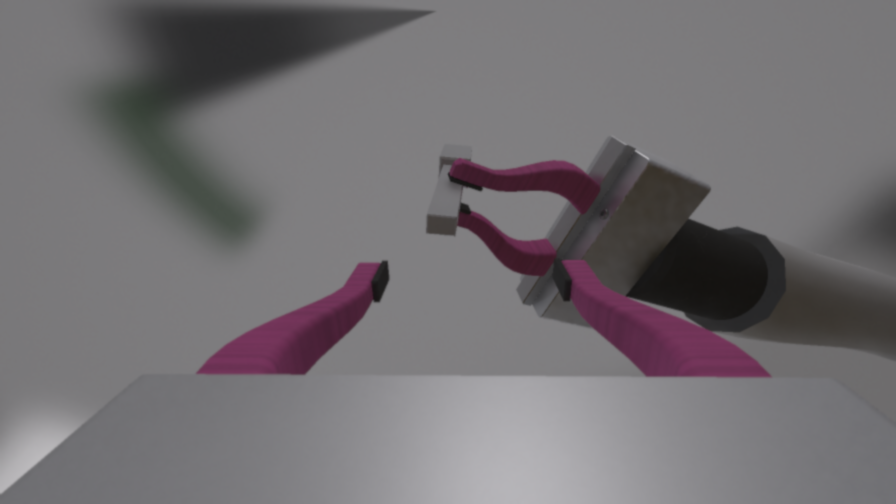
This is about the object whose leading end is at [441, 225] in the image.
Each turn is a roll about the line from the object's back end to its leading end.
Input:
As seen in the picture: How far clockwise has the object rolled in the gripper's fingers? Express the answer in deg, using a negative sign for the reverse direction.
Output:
-19
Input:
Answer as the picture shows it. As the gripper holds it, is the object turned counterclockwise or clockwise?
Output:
Counterclockwise
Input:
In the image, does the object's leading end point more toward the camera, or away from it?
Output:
Toward
